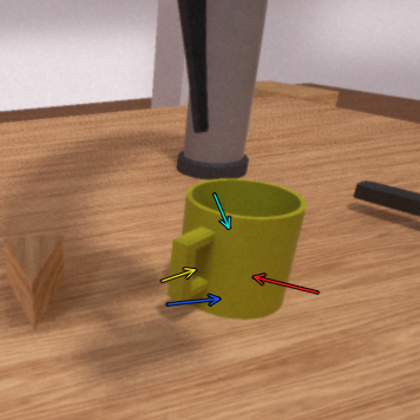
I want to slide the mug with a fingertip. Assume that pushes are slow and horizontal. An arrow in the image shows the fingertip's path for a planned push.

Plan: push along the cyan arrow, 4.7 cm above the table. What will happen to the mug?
It slides along with almost no turn.
